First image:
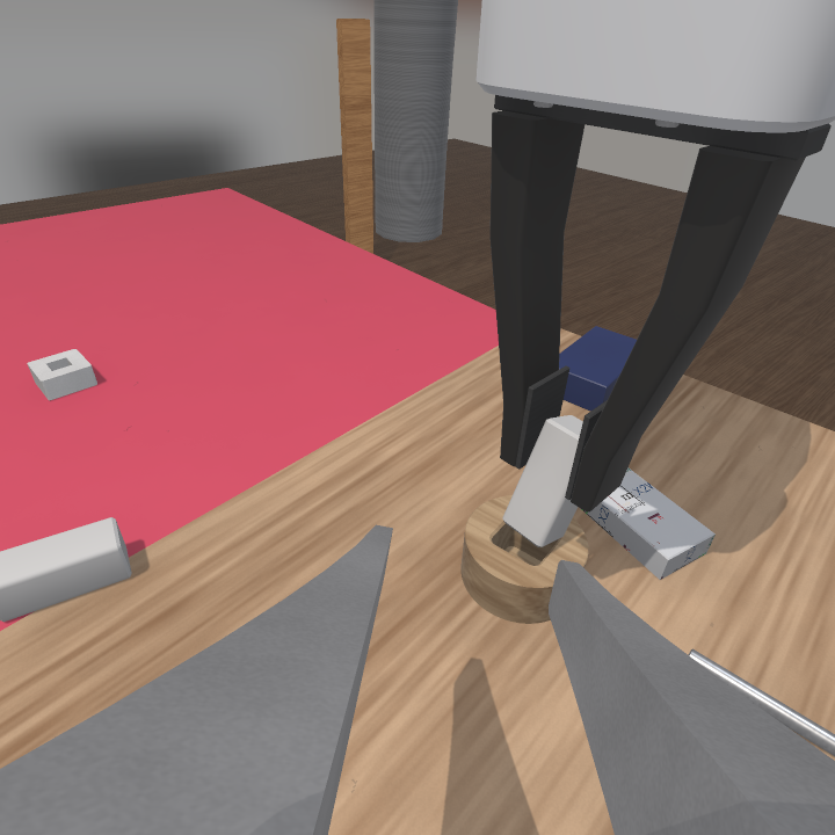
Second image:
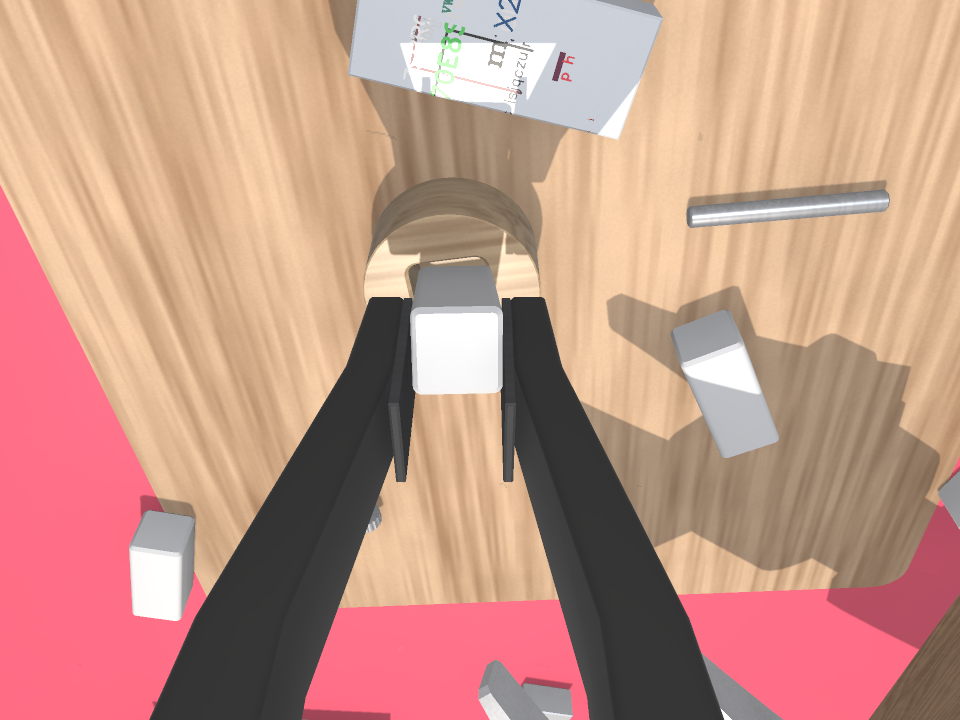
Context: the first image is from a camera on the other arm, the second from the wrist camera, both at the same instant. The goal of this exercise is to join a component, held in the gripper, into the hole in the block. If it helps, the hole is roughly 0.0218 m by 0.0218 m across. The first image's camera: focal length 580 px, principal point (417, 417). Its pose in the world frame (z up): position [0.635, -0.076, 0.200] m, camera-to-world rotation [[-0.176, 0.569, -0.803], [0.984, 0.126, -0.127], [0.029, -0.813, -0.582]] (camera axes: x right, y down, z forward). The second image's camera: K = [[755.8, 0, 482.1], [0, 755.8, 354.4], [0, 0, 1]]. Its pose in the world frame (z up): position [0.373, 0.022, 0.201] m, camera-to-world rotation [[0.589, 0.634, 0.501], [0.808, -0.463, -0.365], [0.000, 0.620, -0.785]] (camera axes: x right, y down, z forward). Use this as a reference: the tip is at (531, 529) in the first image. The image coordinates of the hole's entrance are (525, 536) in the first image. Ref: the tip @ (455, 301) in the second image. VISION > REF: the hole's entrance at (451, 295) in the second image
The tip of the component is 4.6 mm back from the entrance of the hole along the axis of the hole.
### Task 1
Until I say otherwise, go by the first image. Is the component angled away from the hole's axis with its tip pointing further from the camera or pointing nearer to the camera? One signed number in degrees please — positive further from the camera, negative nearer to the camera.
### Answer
-17

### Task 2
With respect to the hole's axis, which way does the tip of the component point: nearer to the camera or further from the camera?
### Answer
nearer

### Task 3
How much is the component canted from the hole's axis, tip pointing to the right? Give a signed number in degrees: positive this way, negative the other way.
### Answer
-12

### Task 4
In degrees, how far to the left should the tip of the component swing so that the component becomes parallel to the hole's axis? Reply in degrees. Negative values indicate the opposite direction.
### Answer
-12

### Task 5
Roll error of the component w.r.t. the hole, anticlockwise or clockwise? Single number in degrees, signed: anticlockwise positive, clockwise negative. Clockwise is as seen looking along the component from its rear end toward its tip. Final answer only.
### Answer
-8

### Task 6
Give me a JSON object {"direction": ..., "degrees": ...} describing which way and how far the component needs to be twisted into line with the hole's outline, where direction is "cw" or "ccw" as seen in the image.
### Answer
{"direction": "ccw", "degrees": 8}
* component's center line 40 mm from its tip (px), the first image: (572, 444)
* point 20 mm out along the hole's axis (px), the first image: (533, 501)
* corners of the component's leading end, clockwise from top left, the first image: (503, 521), (526, 512), (560, 537), (538, 547)
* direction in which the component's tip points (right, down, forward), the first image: [-0.31, 0.88, 0.37]
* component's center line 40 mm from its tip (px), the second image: (457, 342)
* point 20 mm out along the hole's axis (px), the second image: (449, 337)
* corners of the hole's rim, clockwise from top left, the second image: (405, 267), (484, 257), (495, 321), (421, 330)
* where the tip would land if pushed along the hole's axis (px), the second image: (456, 291)
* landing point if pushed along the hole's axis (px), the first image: (530, 537)

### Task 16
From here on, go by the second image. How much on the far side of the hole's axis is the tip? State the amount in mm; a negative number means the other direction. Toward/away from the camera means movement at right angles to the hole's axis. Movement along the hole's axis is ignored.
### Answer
-1.3

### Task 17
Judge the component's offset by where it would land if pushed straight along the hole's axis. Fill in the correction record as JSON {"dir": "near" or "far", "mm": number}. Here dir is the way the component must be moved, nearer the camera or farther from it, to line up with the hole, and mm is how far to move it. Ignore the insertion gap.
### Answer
{"dir": "far", "mm": 1.3}
